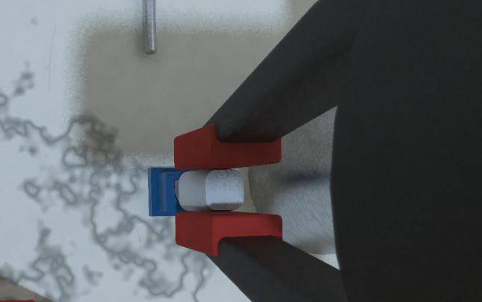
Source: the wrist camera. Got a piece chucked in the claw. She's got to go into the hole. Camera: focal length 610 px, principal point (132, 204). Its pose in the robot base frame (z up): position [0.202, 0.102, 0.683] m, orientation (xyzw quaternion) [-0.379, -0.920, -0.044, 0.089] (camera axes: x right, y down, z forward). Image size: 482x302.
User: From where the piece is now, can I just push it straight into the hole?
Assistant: Yes. It's lined up and straight, so push it straight in.

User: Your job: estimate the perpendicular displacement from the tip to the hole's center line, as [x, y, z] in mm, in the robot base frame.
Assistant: [0.0, 0.0, 0.0]

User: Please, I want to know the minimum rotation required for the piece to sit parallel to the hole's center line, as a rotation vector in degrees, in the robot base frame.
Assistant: [0, 0, 0]

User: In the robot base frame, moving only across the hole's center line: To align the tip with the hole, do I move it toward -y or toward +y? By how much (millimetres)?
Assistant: 0.0 mm
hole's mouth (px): (186, 191)
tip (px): (186, 191)
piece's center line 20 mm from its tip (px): (205, 190)
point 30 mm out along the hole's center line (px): (215, 190)
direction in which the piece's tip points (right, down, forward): [-0.20, -0.01, 0.98]
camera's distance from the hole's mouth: 20.6 cm
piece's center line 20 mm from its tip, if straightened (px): (204, 190)
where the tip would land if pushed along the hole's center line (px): (186, 191)
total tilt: 0 deg
